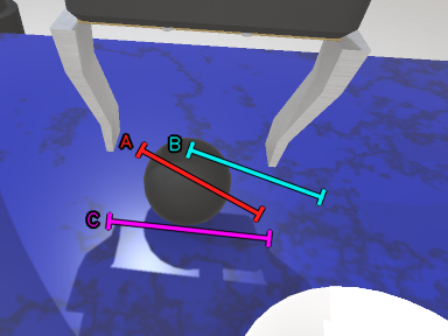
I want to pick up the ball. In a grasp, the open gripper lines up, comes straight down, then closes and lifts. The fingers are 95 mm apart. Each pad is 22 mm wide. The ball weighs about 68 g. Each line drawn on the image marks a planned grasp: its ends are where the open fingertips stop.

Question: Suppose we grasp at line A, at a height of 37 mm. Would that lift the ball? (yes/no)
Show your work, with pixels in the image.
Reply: Open fingertips: (141, 150) and (259, 214)
Way in: clear.
The fingers overlap it by 23 mm from their tips.
Width at the pads: 57 mm
Once gripped, the pads press on it about 10° from head-on.
Weight: about 68 g
Center of mass: (186, 182), 1 mm horizontally from the middle of where it's gripped
The pads can hold that.
Answer: yes
